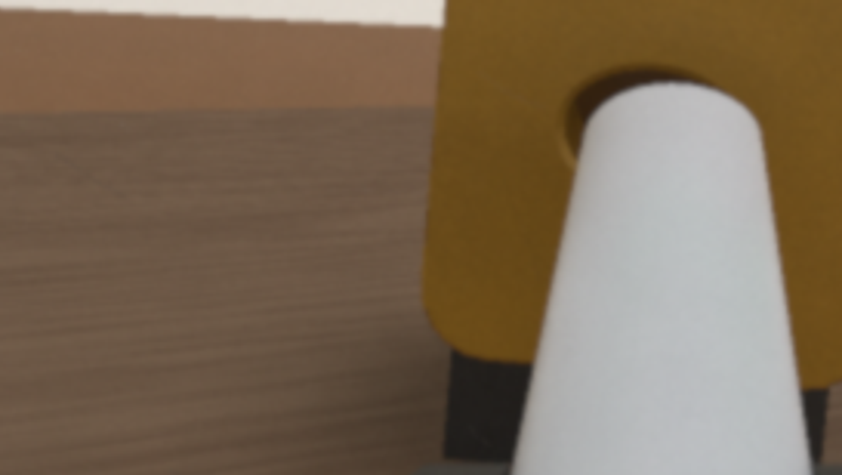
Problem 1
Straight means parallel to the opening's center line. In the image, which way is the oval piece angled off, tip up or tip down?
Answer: Tip up
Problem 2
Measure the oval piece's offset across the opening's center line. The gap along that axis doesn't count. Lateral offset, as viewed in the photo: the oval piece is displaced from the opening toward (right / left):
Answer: Right
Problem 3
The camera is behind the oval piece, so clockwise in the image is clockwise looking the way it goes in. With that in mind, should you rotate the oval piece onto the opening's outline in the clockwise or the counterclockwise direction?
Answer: Rotate it in the clockwise direction.
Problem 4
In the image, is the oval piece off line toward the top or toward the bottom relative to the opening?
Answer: Toward the top
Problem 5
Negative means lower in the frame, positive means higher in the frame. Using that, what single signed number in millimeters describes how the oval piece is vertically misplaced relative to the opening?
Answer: +1 mm
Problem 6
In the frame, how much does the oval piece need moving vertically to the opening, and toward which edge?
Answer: 1 mm, toward the bottom edge
